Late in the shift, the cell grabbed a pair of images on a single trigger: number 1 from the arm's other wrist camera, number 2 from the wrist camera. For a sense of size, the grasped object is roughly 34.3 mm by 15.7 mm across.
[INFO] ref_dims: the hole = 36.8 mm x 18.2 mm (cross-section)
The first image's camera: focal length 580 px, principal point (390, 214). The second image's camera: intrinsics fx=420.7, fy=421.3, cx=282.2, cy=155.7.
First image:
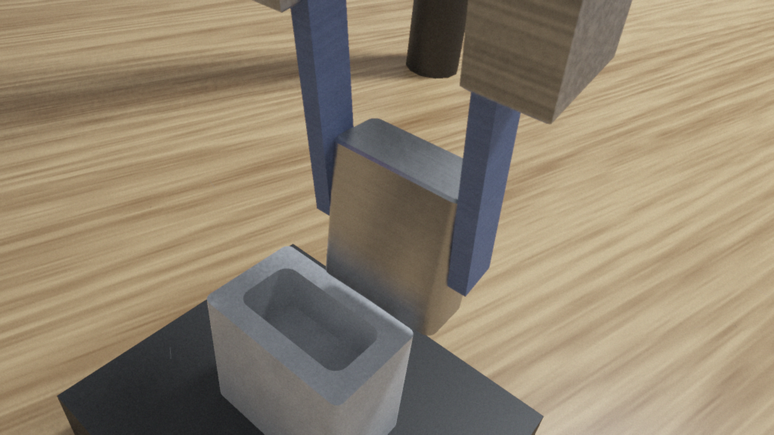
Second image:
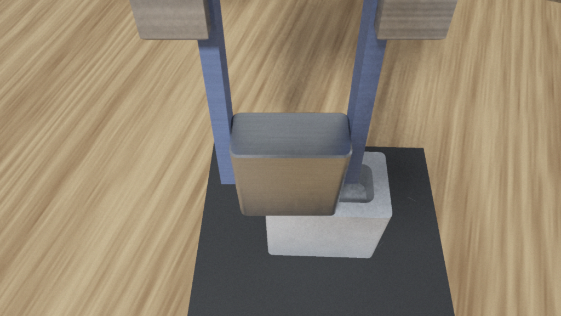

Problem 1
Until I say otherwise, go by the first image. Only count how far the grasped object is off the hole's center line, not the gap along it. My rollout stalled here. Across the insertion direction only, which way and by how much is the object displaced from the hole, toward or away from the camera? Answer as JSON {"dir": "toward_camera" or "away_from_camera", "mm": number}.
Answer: {"dir": "away_from_camera", "mm": 0.9}

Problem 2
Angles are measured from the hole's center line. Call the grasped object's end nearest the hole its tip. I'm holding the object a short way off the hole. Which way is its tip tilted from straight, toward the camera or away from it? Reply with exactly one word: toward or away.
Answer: toward

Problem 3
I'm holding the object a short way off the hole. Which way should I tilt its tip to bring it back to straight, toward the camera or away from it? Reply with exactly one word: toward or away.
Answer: away

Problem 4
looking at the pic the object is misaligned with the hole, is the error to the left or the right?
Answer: to the right

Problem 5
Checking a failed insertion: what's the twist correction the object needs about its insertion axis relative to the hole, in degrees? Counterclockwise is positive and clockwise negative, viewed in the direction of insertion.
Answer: -2°

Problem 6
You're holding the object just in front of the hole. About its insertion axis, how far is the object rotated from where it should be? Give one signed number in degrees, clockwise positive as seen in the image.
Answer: -2°

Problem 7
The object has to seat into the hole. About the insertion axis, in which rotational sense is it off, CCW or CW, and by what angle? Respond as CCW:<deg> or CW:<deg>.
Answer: CCW:2
